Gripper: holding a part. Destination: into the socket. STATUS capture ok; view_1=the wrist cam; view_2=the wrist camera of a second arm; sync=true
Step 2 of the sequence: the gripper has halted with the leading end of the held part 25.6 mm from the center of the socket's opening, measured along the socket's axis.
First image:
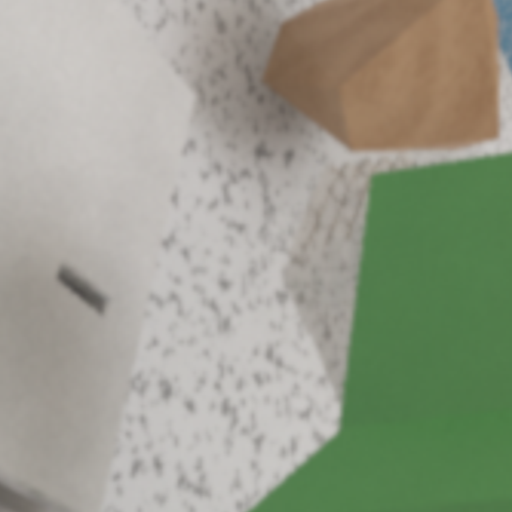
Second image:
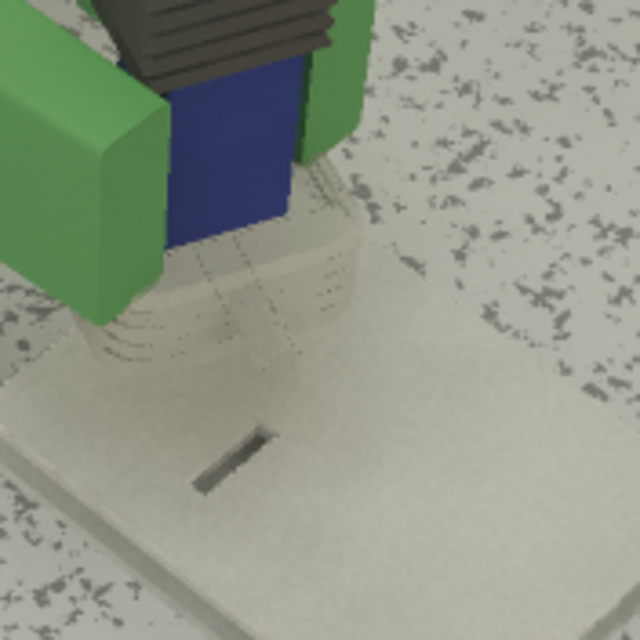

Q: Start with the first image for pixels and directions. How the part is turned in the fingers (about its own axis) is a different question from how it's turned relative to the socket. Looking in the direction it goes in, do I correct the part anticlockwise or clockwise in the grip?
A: anticlockwise
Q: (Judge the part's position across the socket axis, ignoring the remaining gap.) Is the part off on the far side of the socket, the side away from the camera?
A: Yes
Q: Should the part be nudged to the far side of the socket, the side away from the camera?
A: No
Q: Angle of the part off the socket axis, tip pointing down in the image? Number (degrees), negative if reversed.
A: 0.0
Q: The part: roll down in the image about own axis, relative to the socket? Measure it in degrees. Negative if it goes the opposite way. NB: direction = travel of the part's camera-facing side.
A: -23.6
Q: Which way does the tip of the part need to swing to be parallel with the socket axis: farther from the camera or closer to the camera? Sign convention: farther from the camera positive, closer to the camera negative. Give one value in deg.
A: 0.0
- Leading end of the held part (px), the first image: (295, 298)
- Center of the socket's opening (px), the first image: (84, 289)
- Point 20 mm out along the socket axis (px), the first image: (236, 267)
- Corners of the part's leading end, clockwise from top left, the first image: (284, 263), (309, 324), (306, 333), (280, 271)
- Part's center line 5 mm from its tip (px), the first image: (334, 292)
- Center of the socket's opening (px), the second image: (232, 457)
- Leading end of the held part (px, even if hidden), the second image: (193, 307)
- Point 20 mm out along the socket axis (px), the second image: (243, 331)
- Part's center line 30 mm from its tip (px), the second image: (207, 79)
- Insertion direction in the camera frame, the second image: [-0.06, 0.56, 0.83]
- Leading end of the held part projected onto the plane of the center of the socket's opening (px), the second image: (182, 472)
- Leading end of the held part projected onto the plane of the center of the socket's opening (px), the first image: (101, 325)
